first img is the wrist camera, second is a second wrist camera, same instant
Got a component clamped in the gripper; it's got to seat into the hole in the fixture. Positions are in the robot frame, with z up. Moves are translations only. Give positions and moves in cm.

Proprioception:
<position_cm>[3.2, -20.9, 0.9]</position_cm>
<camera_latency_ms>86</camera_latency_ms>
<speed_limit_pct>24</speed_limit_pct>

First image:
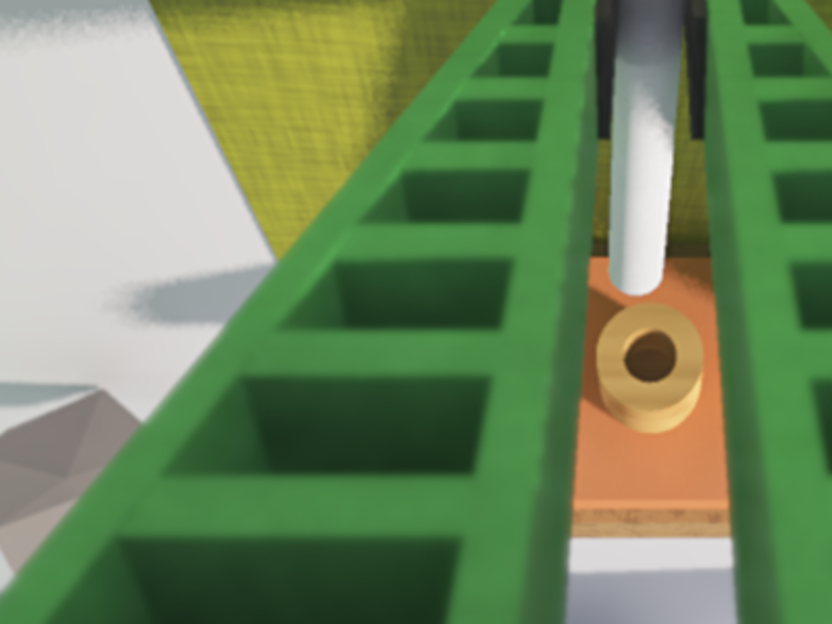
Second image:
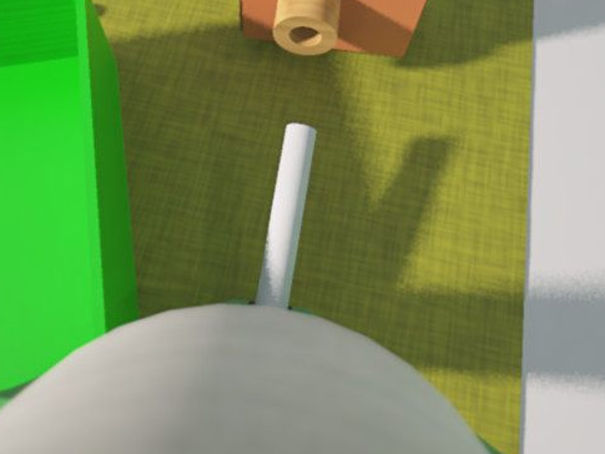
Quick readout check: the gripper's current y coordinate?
-20.9 cm
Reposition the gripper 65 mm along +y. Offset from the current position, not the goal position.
[0.0, 6.5, 0.0]
